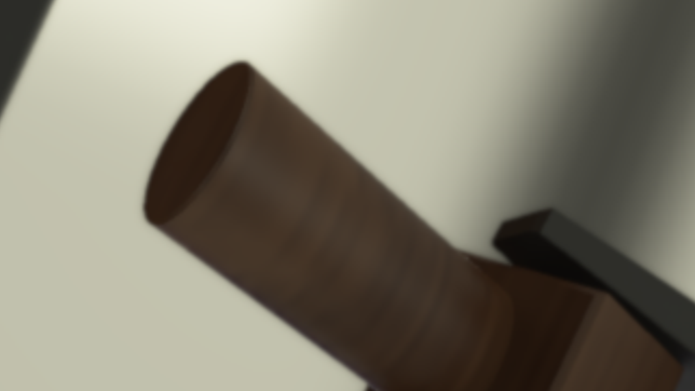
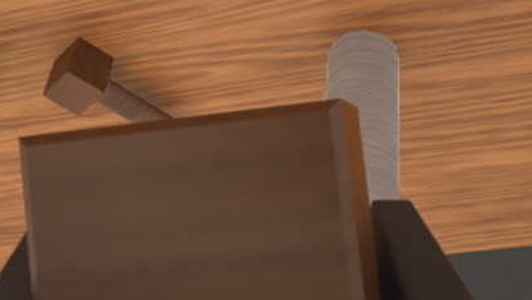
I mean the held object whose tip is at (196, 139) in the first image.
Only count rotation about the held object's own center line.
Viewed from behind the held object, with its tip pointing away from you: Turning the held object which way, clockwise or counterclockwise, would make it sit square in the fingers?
clockwise

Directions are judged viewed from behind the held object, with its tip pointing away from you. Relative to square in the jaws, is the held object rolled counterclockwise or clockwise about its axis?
counterclockwise

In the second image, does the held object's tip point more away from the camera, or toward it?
away

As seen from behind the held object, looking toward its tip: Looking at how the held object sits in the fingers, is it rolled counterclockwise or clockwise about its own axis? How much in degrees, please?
6 degrees counterclockwise

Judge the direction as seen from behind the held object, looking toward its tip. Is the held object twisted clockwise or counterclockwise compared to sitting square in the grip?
counterclockwise
